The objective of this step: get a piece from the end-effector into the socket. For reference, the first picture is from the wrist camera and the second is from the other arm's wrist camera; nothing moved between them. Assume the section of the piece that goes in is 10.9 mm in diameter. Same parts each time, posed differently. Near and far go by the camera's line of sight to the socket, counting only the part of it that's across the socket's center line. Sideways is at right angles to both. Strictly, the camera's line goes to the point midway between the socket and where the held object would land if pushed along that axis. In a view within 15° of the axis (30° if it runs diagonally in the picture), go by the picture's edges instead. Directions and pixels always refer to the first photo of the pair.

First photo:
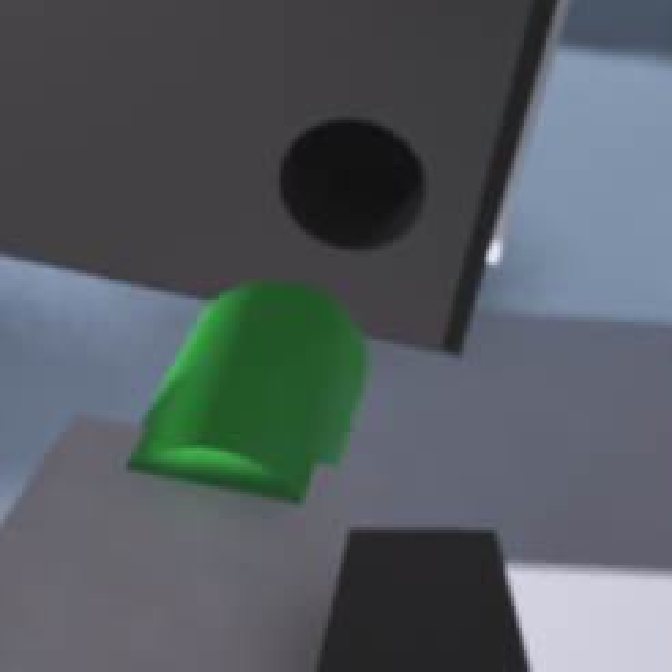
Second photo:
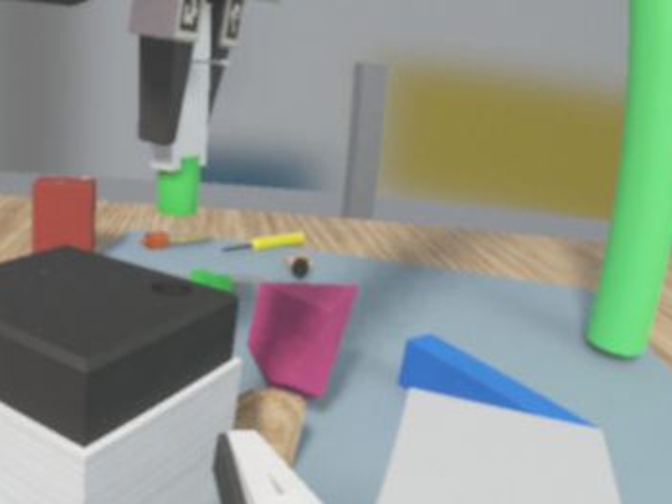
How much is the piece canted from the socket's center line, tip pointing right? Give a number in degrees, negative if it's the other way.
0
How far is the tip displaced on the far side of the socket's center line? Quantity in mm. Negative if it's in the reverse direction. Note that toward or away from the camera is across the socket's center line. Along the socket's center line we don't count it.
0.1
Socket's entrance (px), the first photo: [353, 185]

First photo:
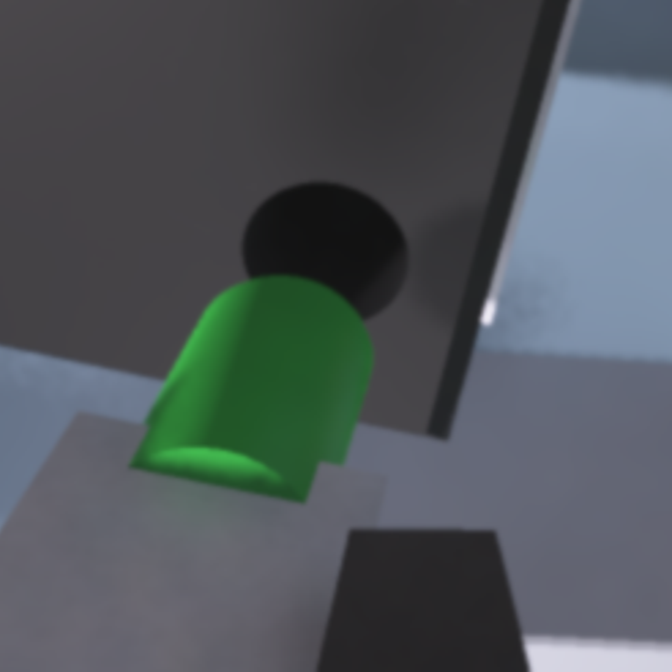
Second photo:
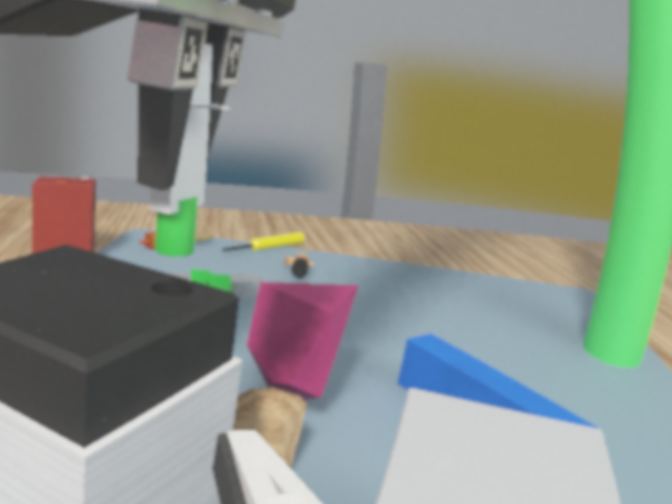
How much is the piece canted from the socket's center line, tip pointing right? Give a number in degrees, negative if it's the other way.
0
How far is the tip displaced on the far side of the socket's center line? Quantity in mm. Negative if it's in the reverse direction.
0.0
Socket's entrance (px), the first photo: [325, 256]

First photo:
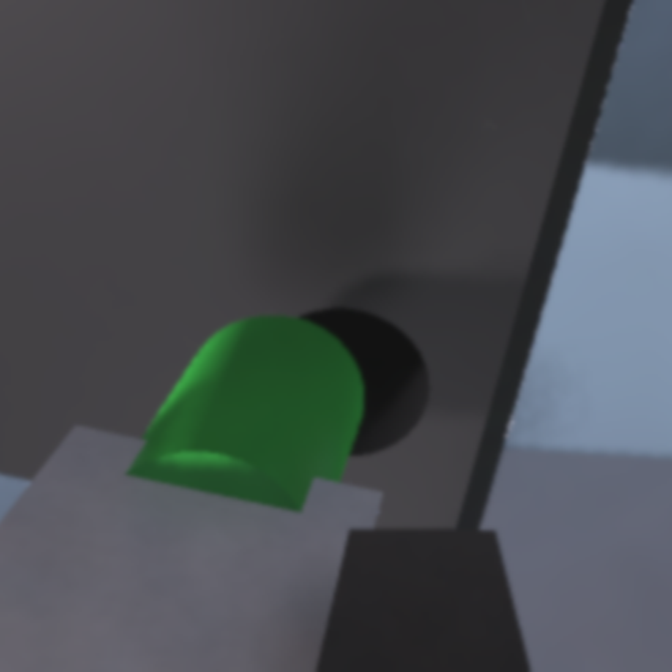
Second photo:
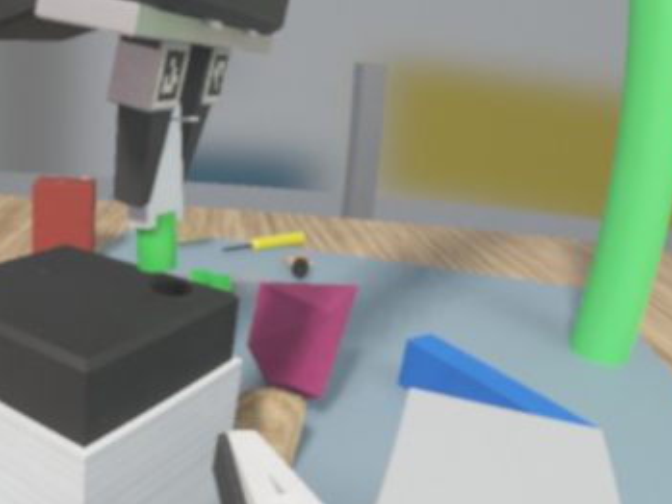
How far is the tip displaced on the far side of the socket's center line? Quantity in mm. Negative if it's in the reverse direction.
-2.5
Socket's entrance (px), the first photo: [343, 383]

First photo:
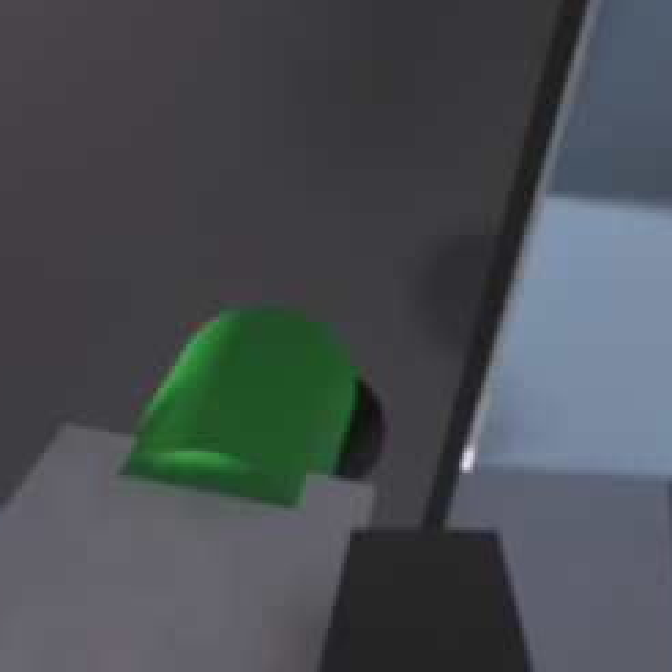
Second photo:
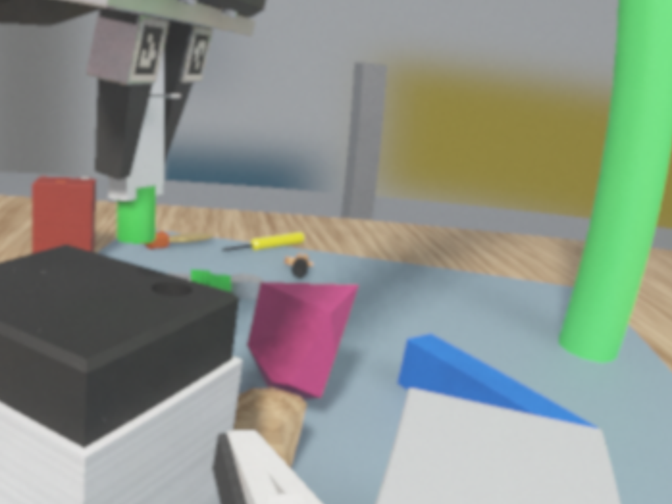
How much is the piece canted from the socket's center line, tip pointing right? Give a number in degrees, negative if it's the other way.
-1
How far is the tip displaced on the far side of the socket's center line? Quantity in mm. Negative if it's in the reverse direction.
-11.5
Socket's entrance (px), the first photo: [308, 428]
